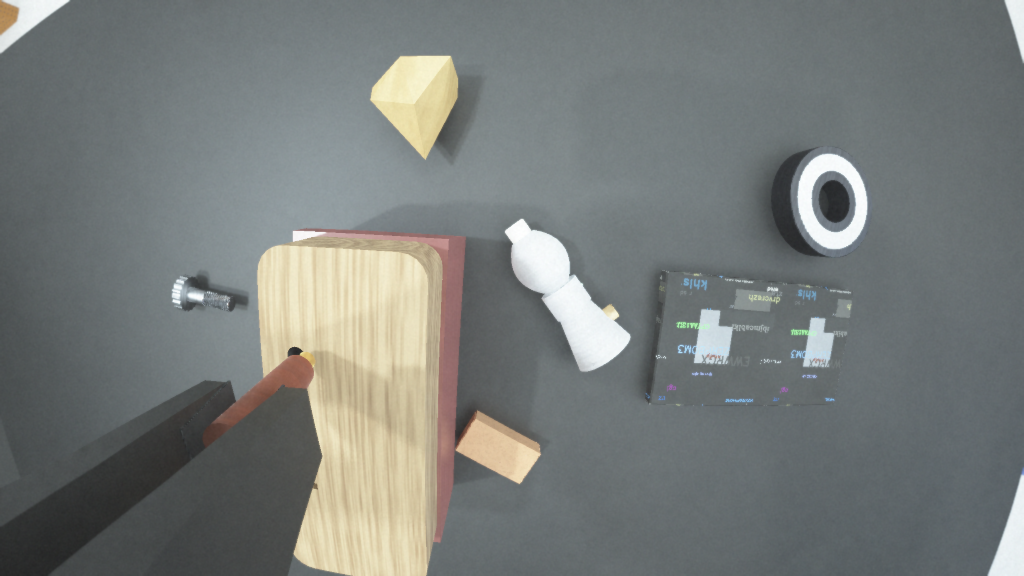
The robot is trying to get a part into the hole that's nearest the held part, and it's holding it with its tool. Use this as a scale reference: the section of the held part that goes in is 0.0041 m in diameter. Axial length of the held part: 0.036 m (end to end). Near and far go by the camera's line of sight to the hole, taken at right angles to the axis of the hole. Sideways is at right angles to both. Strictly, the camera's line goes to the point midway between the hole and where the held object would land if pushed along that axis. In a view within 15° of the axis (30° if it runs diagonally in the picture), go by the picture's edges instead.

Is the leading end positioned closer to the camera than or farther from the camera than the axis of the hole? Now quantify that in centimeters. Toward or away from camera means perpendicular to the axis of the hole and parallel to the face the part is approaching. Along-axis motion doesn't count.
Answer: 0.33 cm closer
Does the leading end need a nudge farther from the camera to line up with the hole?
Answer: Yes
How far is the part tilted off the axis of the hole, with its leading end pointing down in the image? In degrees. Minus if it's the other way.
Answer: -5
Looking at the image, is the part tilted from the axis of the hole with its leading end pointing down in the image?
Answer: No
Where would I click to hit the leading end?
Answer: (307, 359)
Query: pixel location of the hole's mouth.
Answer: (296, 356)
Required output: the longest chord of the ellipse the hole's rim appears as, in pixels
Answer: 20
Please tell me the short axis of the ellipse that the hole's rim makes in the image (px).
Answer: 17
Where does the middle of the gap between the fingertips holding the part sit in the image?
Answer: (264, 416)
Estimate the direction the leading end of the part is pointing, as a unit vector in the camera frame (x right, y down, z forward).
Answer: [0.00, -0.30, 0.95]
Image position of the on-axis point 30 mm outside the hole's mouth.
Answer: (230, 409)
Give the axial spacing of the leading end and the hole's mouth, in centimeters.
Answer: 0.24
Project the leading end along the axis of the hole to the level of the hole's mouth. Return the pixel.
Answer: (311, 356)
